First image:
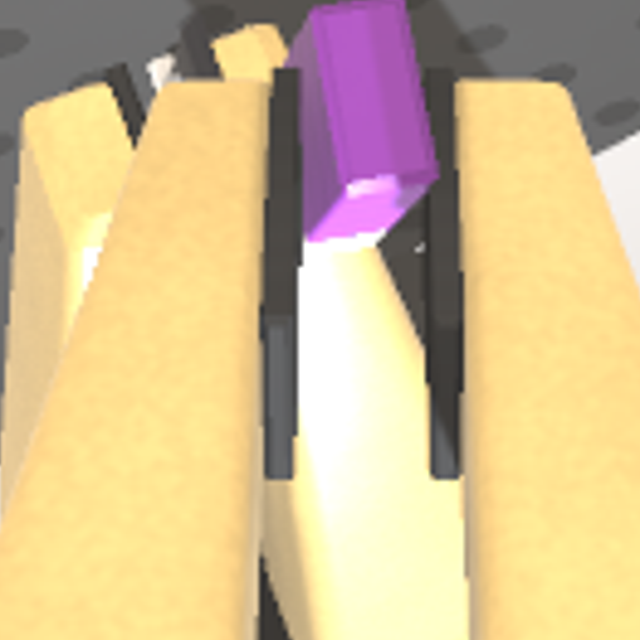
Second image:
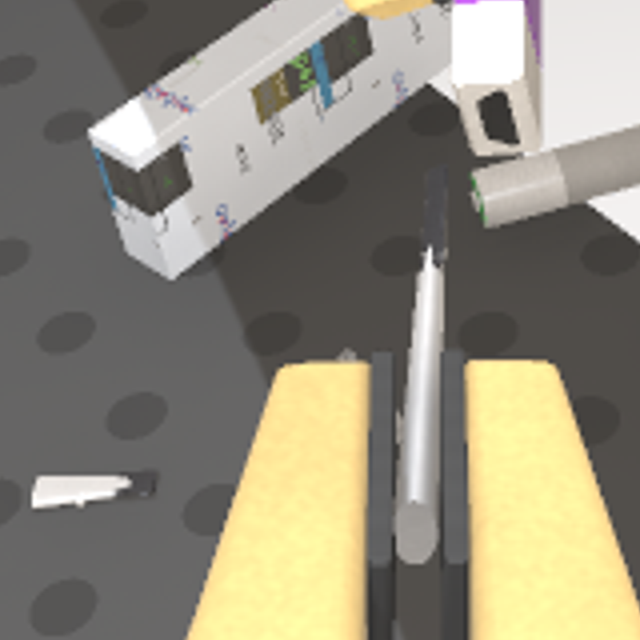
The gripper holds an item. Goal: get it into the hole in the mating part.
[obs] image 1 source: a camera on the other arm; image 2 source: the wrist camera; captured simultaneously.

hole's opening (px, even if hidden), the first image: (318, 170)
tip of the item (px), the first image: (204, 58)
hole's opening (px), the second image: (497, 119)
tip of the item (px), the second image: (437, 186)
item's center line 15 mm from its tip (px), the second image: (425, 368)
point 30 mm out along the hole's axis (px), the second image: (492, 535)
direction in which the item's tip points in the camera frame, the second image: [0.04, -0.72, 0.69]
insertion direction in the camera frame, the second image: [0.01, -0.77, 0.64]
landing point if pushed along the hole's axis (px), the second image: (437, 183)
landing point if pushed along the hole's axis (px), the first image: (204, 57)
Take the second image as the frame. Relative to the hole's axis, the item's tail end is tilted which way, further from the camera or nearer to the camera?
nearer
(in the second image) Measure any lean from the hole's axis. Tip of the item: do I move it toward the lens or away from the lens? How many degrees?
Toward the lens, 4°
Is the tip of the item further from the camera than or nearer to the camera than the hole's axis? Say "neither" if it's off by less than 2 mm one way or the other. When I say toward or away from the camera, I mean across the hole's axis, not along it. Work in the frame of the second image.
further
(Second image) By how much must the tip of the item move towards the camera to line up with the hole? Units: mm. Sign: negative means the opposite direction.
9
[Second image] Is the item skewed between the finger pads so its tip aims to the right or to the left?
right
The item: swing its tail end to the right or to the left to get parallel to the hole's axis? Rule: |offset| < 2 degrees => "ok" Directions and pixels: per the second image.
ok
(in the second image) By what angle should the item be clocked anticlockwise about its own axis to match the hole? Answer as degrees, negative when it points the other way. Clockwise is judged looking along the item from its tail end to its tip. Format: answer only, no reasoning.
10
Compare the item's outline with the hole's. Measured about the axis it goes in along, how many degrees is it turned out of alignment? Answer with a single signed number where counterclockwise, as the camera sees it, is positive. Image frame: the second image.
-10 degrees
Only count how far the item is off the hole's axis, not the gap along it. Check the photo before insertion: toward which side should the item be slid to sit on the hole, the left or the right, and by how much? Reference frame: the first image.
The right, 7 mm
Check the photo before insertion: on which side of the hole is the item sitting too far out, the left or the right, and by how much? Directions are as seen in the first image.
The left, 7 mm
